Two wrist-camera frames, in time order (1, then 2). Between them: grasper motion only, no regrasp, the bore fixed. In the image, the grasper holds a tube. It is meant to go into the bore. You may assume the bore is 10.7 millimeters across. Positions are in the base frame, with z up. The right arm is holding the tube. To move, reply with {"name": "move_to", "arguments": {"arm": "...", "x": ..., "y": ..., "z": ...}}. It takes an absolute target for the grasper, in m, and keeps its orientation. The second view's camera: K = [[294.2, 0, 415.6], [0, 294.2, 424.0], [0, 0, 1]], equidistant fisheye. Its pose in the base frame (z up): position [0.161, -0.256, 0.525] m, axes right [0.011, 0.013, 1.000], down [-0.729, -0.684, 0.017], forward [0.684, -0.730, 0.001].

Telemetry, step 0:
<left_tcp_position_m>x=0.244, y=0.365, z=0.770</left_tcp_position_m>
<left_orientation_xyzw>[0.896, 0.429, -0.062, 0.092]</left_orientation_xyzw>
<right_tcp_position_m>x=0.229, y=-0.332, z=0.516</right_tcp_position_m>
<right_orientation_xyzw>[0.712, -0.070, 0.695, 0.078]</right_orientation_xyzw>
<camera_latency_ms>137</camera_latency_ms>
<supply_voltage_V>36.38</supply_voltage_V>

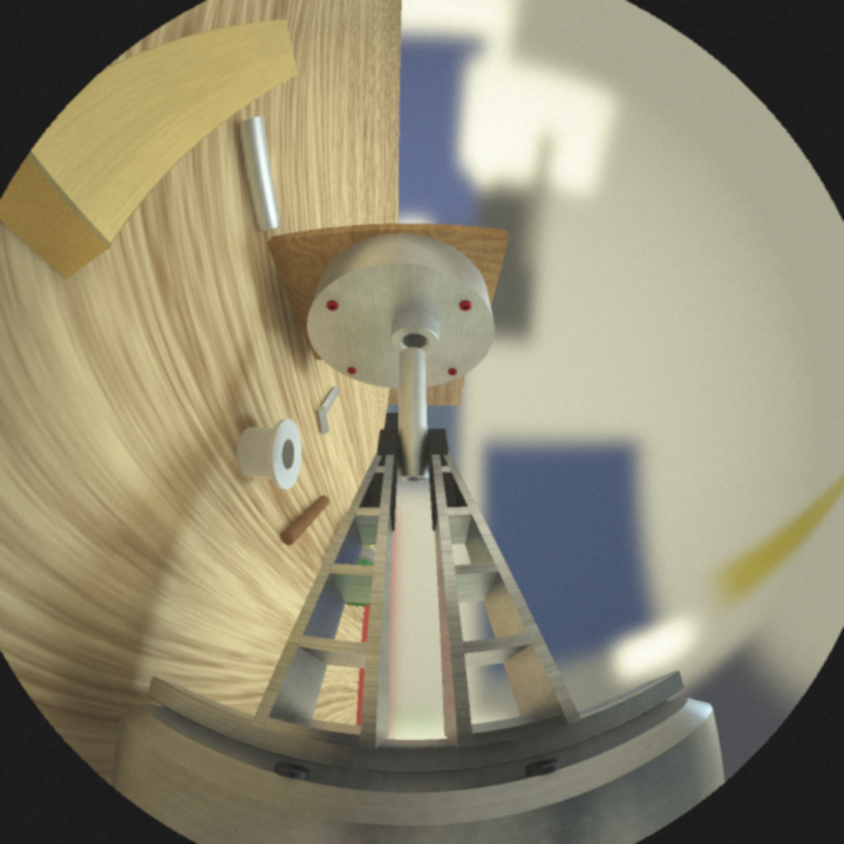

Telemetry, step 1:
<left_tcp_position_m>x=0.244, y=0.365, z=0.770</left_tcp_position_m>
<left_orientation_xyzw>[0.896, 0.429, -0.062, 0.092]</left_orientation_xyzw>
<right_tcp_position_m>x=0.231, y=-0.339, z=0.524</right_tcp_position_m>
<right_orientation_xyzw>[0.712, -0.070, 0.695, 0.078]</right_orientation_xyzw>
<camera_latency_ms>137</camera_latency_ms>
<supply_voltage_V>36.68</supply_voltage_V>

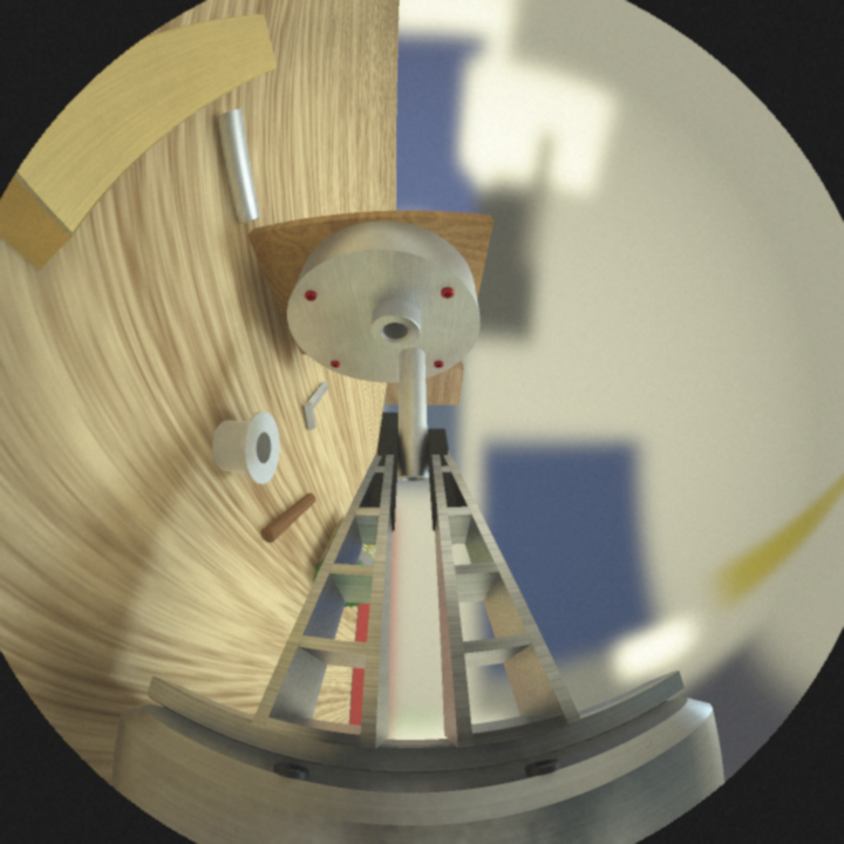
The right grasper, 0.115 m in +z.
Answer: {"name": "move_to", "arguments": {"arm": "right", "x": 0.231, "y": -0.339, "z": 0.639}}
